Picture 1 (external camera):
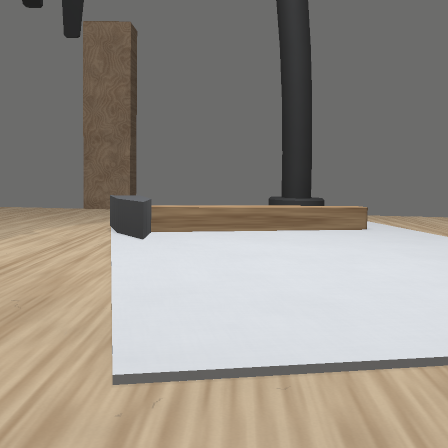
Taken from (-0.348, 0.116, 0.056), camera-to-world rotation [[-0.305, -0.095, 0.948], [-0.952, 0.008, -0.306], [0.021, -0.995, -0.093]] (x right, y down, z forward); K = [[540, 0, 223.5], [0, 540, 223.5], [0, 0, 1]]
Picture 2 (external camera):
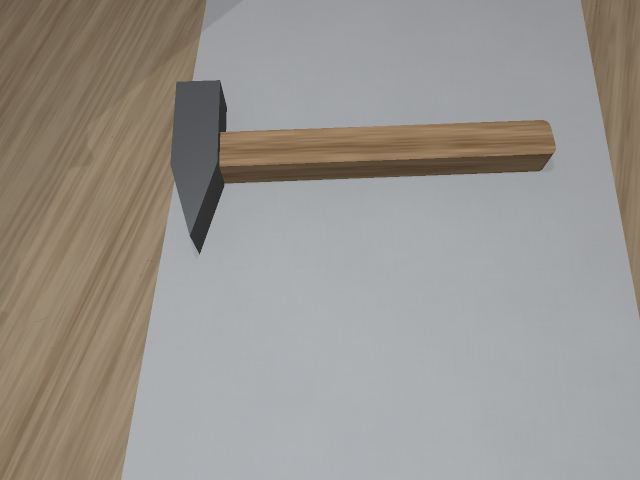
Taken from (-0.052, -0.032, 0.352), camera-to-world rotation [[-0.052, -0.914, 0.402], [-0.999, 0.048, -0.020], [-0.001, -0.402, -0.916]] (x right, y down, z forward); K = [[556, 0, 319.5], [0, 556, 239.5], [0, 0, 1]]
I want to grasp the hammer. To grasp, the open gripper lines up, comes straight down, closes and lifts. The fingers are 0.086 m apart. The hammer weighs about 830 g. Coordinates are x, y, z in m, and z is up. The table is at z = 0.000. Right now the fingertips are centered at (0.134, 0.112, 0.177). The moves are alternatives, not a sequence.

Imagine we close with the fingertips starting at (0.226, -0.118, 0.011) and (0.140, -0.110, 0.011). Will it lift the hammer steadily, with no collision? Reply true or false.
false

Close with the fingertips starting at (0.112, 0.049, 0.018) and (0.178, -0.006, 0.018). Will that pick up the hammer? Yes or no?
No

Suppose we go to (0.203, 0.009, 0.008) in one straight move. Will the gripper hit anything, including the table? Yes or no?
Yes
